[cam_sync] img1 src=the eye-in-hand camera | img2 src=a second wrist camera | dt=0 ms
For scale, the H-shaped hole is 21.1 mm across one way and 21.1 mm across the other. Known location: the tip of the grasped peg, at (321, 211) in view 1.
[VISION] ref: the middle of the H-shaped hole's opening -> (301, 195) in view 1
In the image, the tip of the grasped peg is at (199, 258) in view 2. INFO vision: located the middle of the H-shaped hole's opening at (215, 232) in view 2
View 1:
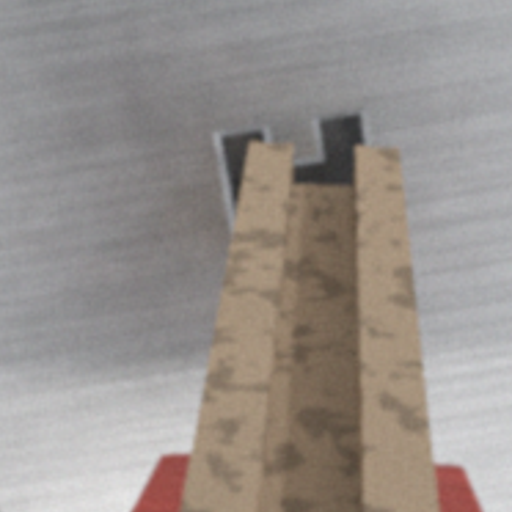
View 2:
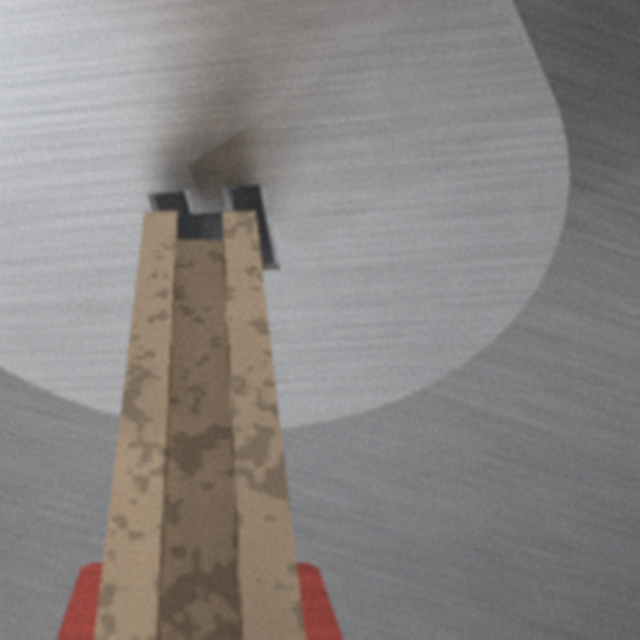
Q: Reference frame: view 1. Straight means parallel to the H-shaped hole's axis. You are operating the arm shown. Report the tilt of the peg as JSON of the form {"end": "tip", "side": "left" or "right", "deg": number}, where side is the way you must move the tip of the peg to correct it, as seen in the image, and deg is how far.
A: {"end": "tip", "side": "left", "deg": 5}
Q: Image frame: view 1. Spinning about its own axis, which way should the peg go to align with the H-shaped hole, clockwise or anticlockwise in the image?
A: It should go anticlockwise.
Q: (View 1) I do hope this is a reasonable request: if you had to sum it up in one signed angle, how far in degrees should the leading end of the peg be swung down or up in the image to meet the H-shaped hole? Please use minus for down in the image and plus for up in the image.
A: -13°
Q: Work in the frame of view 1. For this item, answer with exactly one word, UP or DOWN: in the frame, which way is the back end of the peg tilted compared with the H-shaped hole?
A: DOWN
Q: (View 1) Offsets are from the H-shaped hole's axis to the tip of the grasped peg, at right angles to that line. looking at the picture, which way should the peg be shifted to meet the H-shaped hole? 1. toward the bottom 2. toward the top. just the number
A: 2
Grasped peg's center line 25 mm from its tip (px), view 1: (318, 293)
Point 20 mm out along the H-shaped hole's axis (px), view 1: (311, 223)
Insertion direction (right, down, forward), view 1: [-0.07, -0.30, 0.95]
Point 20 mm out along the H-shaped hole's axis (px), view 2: (207, 311)
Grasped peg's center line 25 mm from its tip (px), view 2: (199, 343)
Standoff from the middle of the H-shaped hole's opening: 8.0 mm
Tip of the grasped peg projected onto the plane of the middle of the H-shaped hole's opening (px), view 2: (203, 228)
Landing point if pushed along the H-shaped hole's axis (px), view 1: (317, 201)
